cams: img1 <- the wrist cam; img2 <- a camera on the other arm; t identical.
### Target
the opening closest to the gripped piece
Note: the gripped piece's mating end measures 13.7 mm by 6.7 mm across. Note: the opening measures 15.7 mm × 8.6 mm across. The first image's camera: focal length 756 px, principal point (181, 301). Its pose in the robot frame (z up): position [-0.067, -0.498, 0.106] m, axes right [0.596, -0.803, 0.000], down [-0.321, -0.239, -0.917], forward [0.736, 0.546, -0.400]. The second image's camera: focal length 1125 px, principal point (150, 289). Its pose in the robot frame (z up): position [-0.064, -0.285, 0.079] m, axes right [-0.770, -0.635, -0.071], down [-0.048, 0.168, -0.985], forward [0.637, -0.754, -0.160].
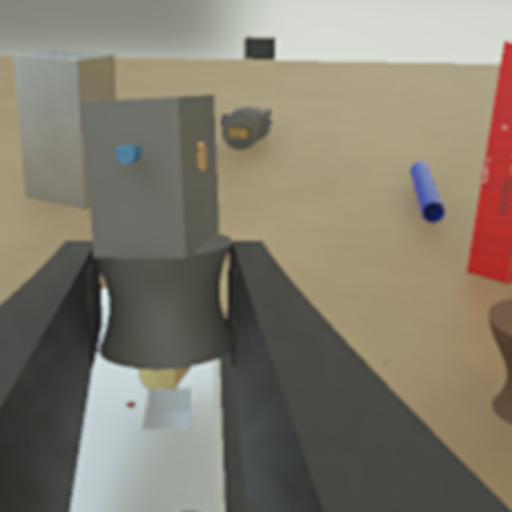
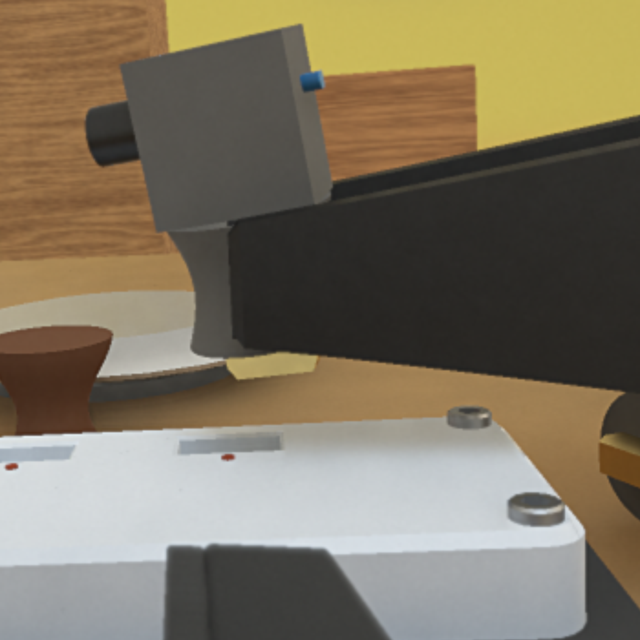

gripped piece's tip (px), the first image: (169, 377)
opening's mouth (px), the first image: (169, 406)
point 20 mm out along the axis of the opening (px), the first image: (168, 314)
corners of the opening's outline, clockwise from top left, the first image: (150, 385), (191, 386), (190, 428), (145, 427)
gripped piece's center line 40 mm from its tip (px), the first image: (155, 155)
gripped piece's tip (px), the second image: (279, 369)
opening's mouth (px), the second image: (228, 443)
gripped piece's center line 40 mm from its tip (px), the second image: (225, 108)
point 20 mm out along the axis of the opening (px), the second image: (220, 315)
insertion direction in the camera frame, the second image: [0.07, 0.98, 0.16]
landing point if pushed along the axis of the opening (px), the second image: (282, 440)
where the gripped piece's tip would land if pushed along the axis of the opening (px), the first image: (169, 429)
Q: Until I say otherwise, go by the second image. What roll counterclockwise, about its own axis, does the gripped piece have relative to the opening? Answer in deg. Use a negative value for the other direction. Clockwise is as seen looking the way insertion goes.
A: -14
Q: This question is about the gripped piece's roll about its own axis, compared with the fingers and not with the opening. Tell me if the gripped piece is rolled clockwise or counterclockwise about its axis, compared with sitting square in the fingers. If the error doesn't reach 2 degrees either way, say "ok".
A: clockwise
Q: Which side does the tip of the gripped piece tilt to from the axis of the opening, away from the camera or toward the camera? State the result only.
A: away
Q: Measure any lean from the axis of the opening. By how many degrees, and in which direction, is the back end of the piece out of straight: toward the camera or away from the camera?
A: 3°, toward the camera
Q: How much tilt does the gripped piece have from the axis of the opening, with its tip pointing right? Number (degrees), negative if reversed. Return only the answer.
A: 8
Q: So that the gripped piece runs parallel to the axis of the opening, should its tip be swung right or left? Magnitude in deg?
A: left, 8 degrees
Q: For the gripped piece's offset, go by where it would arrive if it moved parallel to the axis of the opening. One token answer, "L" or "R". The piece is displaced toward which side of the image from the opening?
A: R
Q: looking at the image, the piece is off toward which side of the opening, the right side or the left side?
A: the right side
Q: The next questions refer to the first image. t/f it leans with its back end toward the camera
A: false
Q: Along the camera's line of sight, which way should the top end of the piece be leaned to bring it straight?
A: Toward the camera
